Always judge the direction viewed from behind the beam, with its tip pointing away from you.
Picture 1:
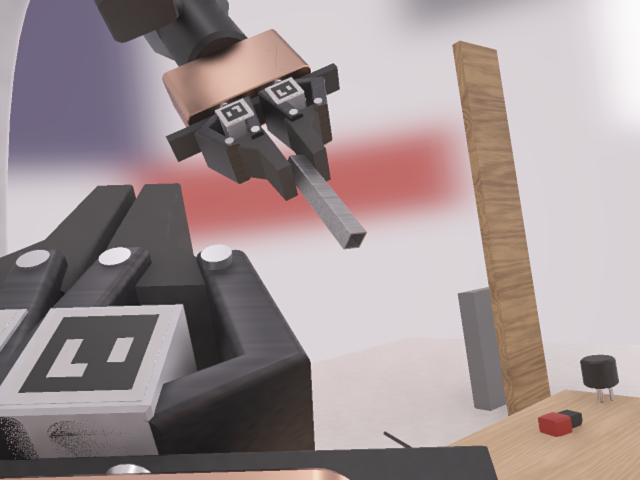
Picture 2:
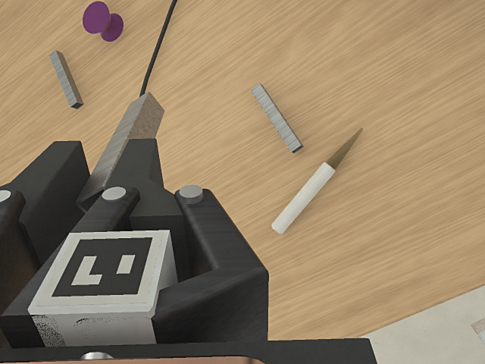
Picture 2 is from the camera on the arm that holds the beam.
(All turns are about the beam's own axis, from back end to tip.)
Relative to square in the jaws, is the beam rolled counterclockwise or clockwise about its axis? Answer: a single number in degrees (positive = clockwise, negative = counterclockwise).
-30
